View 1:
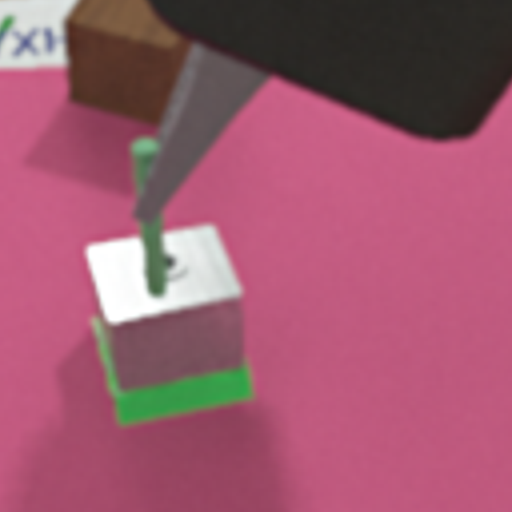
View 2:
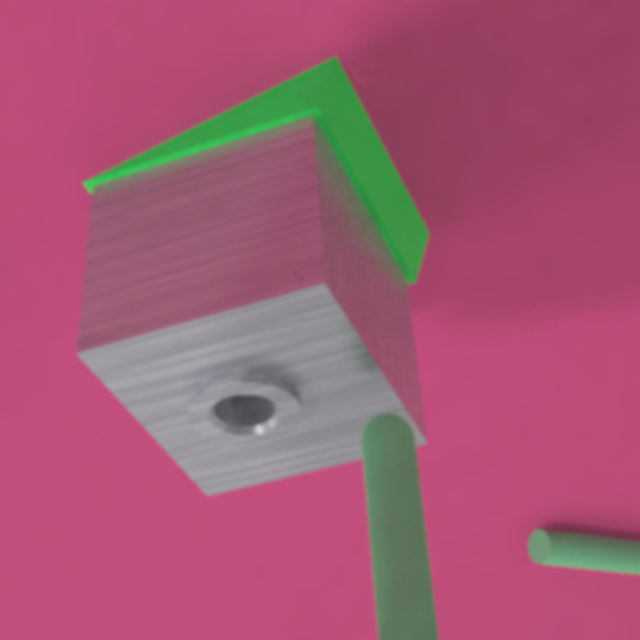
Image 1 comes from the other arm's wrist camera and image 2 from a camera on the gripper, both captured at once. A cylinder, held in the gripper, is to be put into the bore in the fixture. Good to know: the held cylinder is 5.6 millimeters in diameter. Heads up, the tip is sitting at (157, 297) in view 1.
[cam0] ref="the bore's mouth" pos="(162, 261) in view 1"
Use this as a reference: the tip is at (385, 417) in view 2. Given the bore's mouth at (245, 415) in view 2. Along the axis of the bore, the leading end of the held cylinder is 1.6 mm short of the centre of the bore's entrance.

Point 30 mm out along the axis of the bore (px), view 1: (154, 161)
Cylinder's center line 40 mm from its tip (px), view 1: (145, 158)
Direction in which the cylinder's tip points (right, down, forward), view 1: [0.07, 0.85, 0.53]
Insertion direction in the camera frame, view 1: [0.07, 0.85, 0.53]
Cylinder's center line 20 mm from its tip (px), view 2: (404, 598)
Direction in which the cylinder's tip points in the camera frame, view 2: [-0.01, -0.71, 0.71]
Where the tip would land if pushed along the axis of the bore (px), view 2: (384, 404)
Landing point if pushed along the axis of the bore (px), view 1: (157, 302)
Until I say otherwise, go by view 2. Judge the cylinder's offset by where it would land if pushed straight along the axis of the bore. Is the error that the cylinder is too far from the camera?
No
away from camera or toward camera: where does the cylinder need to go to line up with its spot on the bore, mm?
away from camera, 1 mm
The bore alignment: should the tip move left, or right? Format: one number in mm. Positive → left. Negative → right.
+15
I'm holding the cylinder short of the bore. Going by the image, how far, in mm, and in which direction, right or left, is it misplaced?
15 mm, right
